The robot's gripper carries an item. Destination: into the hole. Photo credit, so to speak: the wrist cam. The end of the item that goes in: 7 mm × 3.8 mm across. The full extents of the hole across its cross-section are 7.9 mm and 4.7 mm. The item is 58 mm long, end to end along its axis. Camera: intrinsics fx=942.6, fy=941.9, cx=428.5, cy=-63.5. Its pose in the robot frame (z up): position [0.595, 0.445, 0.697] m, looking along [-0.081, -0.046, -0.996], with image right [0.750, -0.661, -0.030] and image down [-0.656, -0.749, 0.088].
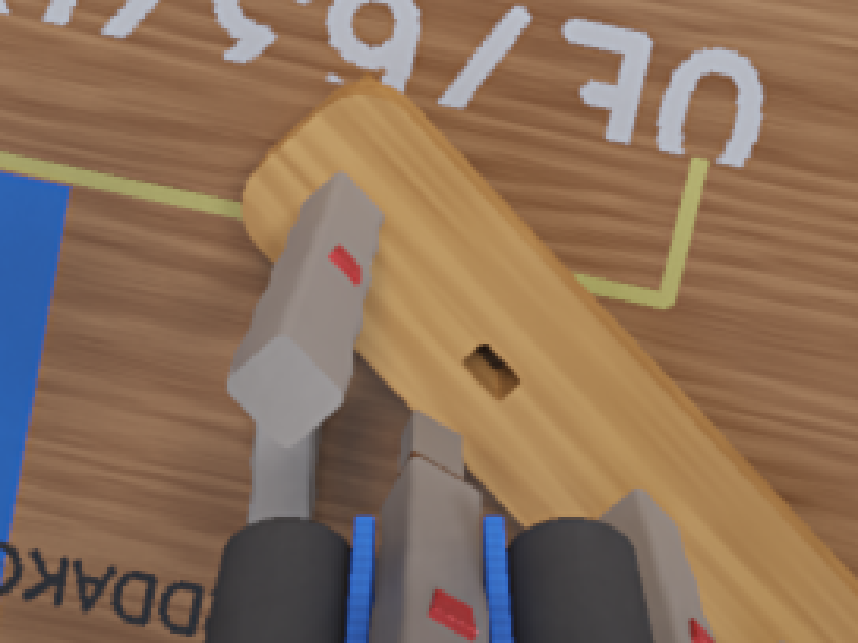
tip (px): [431, 434]
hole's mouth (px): [491, 372]
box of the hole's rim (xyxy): [459, 340, 523, 403]
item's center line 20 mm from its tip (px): [430, 530]
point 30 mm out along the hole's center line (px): [501, 527]
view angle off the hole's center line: 30 degrees
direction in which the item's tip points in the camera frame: [0.01, 0.01, 1.00]
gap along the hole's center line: 9 mm
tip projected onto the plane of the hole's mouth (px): [433, 393]
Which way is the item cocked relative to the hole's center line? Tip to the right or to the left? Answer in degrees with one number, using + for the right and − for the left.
-1
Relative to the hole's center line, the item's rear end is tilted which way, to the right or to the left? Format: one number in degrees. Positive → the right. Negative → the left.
1
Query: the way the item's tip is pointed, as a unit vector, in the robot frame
[-0.08, -0.06, -1.00]
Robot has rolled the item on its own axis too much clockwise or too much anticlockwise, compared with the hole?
anticlockwise
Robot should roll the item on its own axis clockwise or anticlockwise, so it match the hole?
clockwise
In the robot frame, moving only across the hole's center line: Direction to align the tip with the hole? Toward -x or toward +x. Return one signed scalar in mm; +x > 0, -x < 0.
8
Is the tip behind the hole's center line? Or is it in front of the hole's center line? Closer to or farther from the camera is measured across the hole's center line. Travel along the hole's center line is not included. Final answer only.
behind
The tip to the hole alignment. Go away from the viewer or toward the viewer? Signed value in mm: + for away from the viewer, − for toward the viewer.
-3
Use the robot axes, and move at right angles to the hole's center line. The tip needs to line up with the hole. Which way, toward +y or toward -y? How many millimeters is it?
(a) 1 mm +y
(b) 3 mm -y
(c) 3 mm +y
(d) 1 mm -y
b
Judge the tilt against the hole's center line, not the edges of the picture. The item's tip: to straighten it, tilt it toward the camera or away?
Toward, by 5°.
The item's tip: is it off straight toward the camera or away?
Away, by 5°.
